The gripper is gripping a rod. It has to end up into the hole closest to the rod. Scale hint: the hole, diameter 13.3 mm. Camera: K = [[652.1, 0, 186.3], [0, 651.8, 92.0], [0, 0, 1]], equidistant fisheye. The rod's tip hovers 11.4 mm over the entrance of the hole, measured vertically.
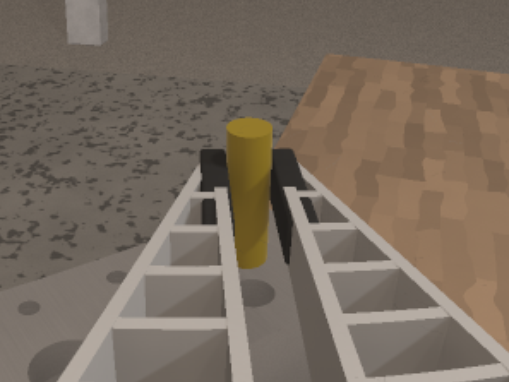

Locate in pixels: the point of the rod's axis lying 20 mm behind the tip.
(248, 197)

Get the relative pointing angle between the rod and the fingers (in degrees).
87

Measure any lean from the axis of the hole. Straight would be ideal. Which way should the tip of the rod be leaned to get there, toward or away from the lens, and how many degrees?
Toward the lens, 2°

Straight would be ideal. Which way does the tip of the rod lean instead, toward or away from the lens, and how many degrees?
Away from the lens, 2°

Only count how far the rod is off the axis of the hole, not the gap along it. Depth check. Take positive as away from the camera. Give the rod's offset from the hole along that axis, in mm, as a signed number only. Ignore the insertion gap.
+2.4

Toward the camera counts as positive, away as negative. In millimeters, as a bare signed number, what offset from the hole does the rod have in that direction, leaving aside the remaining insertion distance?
-2.4

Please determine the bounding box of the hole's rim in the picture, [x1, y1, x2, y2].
[229, 279, 275, 307]

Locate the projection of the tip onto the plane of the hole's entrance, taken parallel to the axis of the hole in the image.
(244, 287)

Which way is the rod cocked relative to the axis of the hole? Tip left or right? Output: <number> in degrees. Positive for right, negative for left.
1

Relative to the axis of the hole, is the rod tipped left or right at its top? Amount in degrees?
1 deg left

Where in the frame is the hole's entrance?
(252, 292)

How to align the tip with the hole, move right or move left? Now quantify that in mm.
2.3 mm right

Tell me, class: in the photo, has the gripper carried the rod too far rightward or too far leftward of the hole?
It has carried it too far leftward.

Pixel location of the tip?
(246, 256)

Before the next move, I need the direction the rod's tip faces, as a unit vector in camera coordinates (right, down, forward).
[0.02, 0.92, 0.39]
